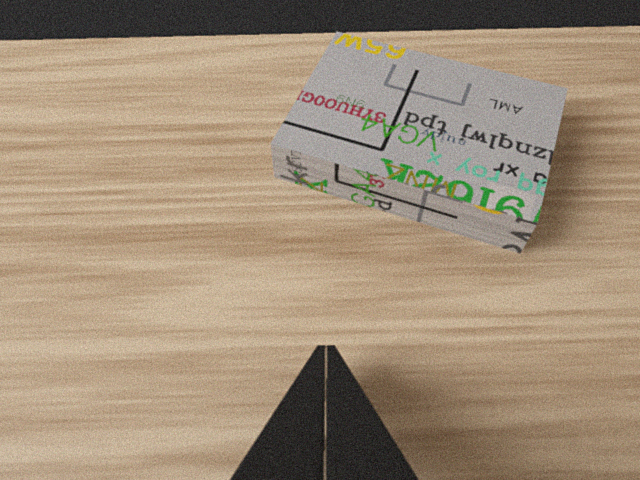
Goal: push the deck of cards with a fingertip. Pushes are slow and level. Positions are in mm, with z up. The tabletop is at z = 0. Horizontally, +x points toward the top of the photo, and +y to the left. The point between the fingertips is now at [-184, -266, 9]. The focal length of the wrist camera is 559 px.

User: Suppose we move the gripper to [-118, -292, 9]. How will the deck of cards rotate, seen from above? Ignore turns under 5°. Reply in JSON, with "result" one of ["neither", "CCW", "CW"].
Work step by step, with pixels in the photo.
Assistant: The push goes from [325, 366] to [406, 168].
In the photo, it goes mostly up.
The center of mass is at [420, 133].
The push's line passes through the center of mass.
Pushing up, through the center of mass, slides it with almost no turn.
Answer: {"result": "neither"}

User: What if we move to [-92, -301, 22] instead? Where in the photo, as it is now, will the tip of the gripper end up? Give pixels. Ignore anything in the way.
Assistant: [432, 80]

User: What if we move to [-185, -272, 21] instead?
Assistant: [355, 354]

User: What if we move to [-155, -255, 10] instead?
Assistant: [286, 266]

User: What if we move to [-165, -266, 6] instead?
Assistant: [325, 306]

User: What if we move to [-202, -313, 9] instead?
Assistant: [523, 438]

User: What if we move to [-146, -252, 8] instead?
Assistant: [277, 245]
